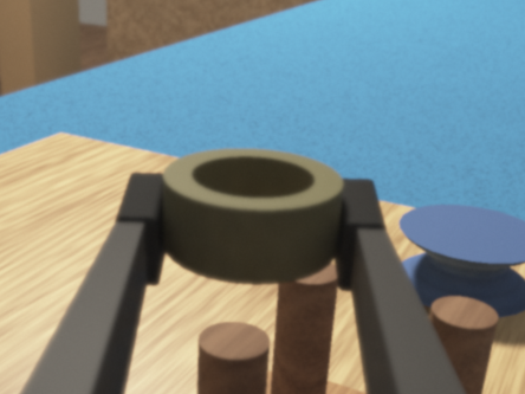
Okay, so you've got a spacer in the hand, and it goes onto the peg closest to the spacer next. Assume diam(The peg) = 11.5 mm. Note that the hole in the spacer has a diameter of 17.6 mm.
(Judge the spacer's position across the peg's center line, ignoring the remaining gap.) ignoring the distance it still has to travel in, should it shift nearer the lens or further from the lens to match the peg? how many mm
further from the lens, 1.7 mm

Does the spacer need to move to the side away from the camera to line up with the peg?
Yes

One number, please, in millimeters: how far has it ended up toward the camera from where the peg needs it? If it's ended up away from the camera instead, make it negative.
+1.7 mm

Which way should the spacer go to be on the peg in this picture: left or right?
left

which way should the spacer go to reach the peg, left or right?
left

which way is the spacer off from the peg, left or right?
right
